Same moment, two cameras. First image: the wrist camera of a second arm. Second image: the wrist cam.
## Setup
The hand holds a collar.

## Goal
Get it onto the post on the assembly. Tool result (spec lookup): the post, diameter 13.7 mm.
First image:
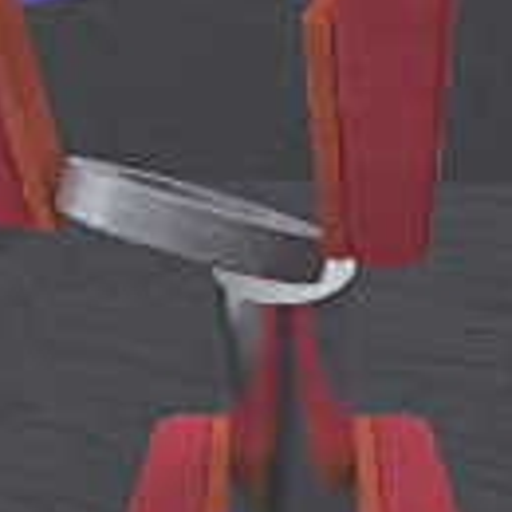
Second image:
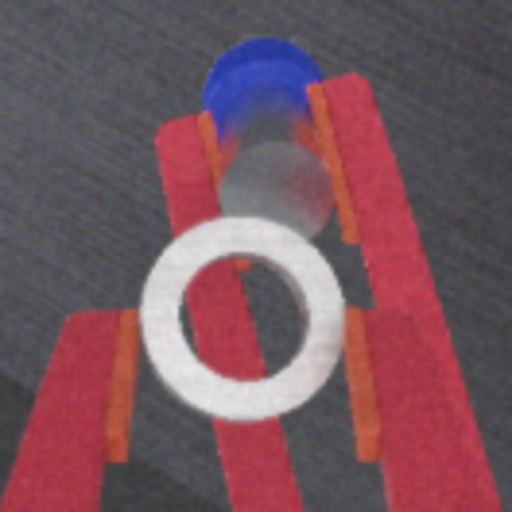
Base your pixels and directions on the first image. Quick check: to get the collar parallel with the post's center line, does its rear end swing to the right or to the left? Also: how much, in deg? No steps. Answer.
Left, 20 deg
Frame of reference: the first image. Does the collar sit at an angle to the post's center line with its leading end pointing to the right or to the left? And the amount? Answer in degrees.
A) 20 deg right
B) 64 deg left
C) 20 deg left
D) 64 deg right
C
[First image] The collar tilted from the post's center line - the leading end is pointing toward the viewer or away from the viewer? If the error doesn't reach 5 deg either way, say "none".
Toward
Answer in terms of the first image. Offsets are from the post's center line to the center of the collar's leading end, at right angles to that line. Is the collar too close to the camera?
Yes.
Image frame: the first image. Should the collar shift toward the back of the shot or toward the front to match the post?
Toward the back
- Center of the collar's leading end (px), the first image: [189, 244]
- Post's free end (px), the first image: [284, 262]
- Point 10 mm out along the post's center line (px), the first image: [280, 170]
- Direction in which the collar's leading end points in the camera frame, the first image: [-0.29, 0.94, 0.17]
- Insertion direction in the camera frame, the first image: [0.04, 0.80, 0.61]
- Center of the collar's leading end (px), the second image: [237, 322]
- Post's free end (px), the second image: [276, 196]
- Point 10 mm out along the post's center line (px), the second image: [279, 220]
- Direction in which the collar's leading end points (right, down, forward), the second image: [-0.18, 0.23, 0.96]
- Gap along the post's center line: 9 mm
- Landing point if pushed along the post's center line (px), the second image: [237, 294]
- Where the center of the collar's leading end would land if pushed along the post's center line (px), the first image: [198, 333]
